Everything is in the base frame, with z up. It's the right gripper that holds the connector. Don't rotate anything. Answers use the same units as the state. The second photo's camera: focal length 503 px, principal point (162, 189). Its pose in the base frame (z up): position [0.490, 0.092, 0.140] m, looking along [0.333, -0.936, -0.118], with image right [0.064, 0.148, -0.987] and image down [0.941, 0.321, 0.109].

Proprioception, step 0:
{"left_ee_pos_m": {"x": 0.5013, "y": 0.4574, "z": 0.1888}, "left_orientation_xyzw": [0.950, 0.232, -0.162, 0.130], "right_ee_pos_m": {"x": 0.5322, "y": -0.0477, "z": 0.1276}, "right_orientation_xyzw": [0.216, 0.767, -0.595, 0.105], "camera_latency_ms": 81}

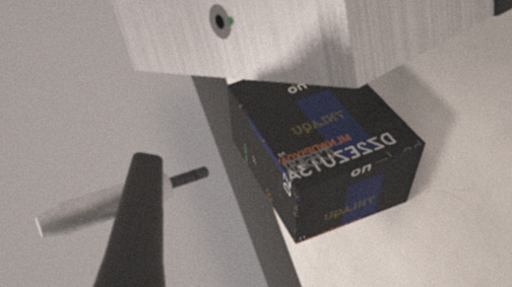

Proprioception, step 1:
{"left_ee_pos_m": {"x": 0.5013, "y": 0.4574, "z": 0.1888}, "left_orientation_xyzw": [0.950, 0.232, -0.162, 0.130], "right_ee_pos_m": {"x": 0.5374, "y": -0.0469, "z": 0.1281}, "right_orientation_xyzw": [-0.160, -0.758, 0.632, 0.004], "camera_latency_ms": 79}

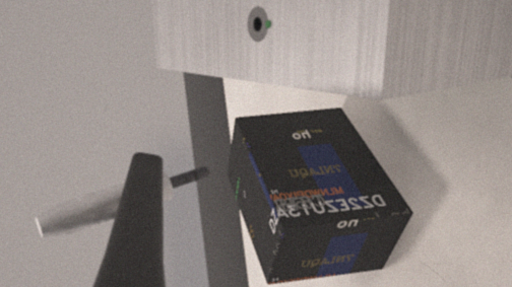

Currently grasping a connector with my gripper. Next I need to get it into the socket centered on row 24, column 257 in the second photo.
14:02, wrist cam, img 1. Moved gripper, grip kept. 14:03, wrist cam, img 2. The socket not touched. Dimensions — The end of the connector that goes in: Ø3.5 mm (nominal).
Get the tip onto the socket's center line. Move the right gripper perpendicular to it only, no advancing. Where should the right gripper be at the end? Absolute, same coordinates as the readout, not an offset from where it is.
{"x": 0.4958, "y": -0.0352, "z": 0.1242}
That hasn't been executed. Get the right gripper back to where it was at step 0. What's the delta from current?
{"x": -0.0052, "y": -0.0008, "z": -0.0005}
